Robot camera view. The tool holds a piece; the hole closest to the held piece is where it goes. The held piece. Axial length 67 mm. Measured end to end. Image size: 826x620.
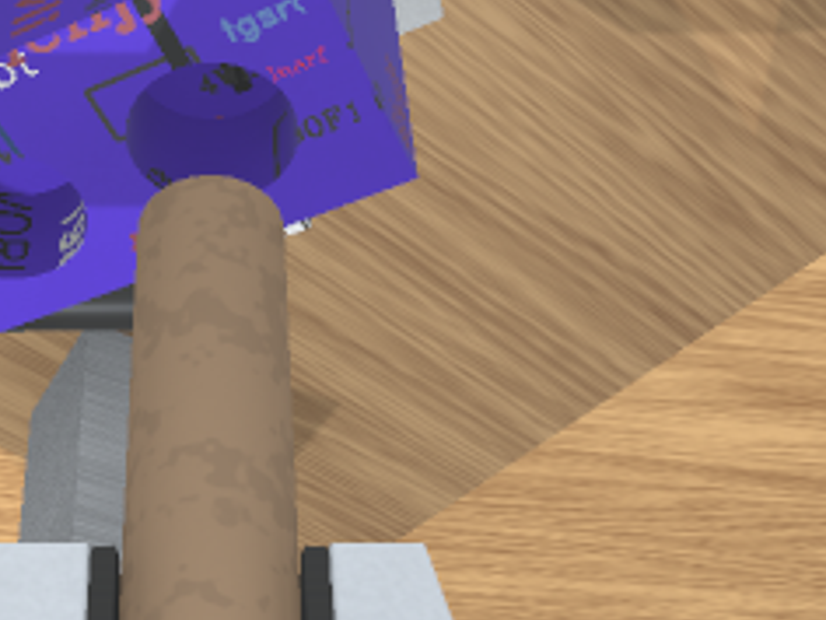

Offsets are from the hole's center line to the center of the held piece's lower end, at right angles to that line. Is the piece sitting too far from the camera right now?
Yes
